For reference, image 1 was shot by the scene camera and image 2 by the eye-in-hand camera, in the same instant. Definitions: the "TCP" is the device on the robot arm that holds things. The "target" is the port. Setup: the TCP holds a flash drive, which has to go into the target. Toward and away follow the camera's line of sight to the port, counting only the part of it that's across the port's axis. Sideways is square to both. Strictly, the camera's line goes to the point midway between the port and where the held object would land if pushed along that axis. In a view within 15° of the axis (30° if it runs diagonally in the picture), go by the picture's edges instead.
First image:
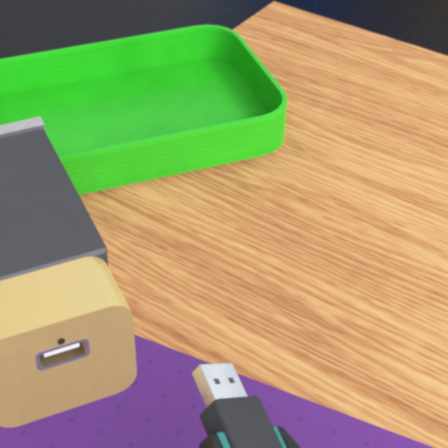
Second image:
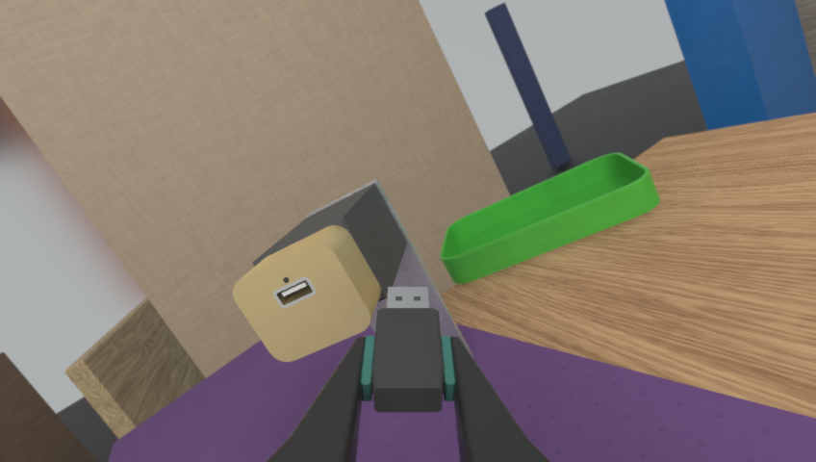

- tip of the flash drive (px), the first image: x=211, y=367
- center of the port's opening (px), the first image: x=63, y=354
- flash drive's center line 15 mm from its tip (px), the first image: x=233, y=415
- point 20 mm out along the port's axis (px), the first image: x=86, y=410
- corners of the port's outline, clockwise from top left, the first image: x=39, y=355, x=84, y=341, x=86, y=353, x=41, y=367
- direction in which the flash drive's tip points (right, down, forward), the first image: [-0.37, -0.76, 0.54]
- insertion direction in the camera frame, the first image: [-0.39, -0.58, 0.71]
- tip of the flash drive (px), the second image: x=407, y=292
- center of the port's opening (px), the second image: x=294, y=292
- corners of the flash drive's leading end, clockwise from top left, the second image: x=387, y=286, x=428, y=286, x=427, y=298, x=388, y=298
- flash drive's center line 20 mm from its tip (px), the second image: x=407, y=340
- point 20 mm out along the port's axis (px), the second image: x=270, y=322
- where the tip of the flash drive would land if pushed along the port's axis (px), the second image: x=411, y=278
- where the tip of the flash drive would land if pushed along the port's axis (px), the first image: x=197, y=342
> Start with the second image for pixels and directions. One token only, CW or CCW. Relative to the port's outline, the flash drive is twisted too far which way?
CW
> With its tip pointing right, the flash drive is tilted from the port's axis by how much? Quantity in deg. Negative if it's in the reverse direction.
-11
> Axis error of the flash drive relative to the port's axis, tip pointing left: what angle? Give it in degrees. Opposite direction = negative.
11
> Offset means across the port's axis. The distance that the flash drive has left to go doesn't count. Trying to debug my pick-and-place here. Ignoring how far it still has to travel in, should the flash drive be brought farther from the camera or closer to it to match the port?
Farther
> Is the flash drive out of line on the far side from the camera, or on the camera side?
On the camera side, 25.2 mm.
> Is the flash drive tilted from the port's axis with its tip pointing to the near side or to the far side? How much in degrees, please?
9 deg to the near side
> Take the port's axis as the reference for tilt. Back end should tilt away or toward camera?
toward
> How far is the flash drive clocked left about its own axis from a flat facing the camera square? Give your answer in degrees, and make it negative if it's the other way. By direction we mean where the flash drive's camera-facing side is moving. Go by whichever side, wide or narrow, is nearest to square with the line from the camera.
0
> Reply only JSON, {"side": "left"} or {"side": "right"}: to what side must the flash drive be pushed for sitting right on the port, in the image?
{"side": "left"}
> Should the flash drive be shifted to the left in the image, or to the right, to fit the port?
It should be shifted to the left.
